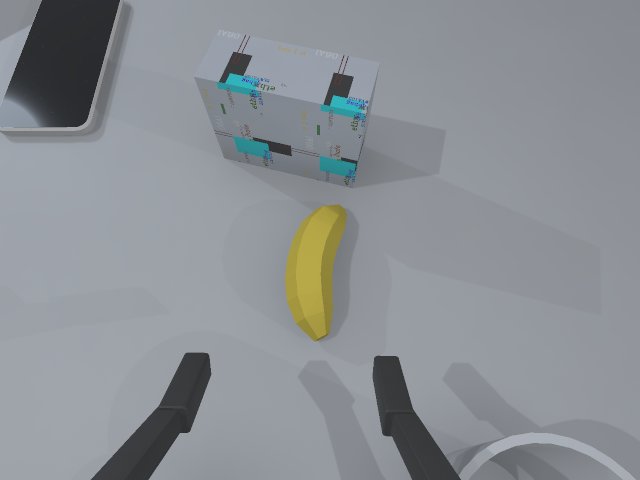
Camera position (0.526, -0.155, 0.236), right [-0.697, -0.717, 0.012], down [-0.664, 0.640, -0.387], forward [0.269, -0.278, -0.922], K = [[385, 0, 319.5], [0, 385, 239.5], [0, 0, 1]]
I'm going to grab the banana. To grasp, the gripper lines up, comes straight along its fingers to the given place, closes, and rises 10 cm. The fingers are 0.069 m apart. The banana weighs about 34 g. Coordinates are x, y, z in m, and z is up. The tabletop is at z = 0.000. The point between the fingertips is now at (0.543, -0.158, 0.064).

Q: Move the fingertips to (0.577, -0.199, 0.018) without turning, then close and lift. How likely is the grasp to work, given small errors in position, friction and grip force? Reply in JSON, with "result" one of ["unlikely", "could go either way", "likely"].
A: {"result": "could go either way"}

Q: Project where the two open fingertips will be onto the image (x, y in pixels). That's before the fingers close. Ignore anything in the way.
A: (249, 277) and (366, 279)

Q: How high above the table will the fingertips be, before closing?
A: 0.018 m

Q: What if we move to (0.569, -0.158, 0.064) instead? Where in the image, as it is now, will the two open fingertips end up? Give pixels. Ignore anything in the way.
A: (174, 320) and (330, 322)

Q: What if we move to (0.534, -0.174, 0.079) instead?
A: (247, 349) and (422, 352)

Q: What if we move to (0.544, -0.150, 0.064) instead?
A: (194, 378) and (359, 381)

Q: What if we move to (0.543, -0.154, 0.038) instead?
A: (217, 375) and (359, 377)

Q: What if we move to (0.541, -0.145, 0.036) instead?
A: (207, 392) and (350, 395)

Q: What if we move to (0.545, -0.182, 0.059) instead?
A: (252, 323) and (403, 326)

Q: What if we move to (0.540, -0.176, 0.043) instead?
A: (255, 345) and (397, 348)

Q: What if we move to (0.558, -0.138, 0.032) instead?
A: (175, 377) and (314, 379)
